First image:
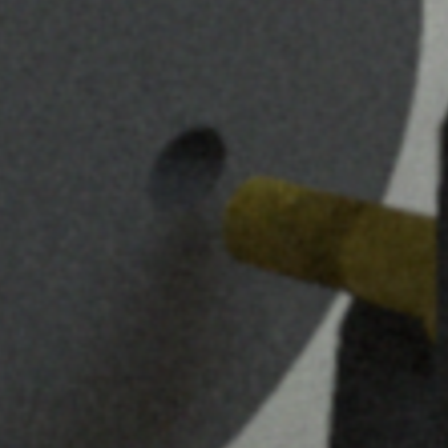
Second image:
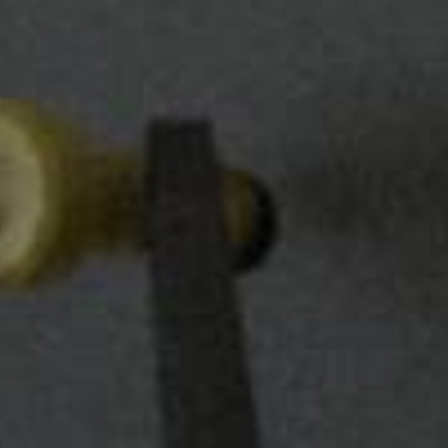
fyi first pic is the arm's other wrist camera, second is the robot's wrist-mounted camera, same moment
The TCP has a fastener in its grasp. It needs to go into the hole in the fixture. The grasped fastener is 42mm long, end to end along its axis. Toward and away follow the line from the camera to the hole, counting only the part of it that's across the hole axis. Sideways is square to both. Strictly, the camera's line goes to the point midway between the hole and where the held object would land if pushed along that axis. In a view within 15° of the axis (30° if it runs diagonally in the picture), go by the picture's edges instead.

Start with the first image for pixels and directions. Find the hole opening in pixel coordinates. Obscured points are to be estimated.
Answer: [187, 170]
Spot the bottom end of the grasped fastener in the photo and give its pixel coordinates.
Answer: [253, 220]
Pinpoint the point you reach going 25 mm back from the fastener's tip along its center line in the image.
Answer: [408, 260]
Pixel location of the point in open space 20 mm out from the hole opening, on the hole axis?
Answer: [291, 254]
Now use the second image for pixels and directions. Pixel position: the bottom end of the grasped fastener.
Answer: [214, 206]
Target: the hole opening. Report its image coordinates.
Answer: [228, 221]
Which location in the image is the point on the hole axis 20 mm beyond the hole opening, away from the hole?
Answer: [193, 218]
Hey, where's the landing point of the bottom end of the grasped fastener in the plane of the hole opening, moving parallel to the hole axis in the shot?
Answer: [232, 209]
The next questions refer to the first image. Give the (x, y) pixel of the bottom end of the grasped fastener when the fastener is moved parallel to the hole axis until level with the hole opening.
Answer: [195, 173]
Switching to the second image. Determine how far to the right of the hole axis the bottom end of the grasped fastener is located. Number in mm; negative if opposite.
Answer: +1
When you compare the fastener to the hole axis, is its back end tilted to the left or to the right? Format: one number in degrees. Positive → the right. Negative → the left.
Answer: -18.4
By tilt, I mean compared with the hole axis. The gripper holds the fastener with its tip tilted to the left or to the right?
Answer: The tip is tilted to the right.
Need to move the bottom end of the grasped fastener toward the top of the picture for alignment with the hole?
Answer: No
